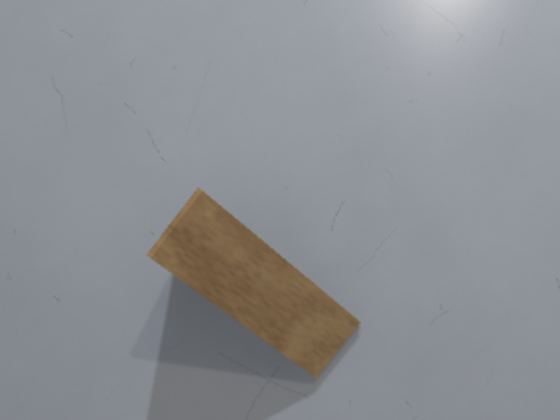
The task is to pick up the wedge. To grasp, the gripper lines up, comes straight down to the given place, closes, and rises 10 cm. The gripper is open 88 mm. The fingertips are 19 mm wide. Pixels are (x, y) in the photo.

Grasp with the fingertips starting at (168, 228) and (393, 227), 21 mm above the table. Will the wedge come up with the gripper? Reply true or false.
false
